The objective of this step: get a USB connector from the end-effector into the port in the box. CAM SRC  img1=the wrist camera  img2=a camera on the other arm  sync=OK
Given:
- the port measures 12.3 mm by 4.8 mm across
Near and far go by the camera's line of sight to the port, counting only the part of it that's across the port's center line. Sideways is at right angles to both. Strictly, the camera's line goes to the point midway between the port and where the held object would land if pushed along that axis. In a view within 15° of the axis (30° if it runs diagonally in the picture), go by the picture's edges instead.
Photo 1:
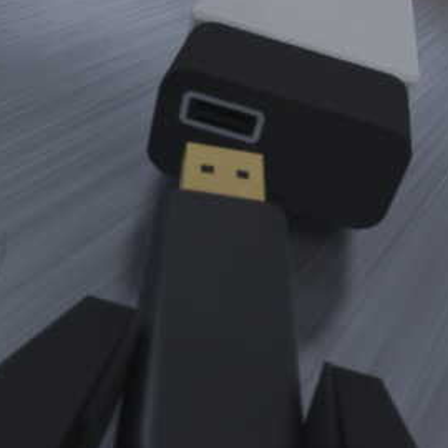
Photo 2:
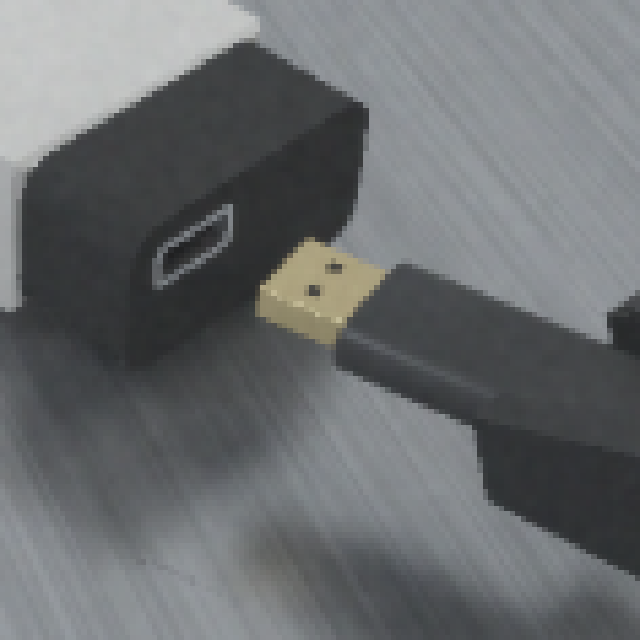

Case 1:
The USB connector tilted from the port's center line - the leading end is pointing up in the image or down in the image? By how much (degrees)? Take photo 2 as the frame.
down, 8°
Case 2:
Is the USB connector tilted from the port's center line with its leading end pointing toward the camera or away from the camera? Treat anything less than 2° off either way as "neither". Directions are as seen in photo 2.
toward
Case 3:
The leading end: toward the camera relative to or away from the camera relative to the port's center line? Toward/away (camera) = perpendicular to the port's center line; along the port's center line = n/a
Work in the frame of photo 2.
away
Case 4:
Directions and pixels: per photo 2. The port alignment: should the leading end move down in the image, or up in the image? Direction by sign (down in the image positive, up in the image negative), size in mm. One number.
3
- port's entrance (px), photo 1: (221, 117)
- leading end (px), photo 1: (222, 158)
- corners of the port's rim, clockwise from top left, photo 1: (190, 96), (258, 116), (252, 138), (185, 118)
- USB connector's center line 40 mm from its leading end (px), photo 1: (213, 403)
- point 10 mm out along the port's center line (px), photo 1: (208, 151)
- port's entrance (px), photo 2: (194, 246)
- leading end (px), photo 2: (281, 276)
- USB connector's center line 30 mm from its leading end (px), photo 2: (503, 370)
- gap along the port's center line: 12 mm
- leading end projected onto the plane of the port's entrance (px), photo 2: (209, 230)
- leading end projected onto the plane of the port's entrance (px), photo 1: (237, 117)
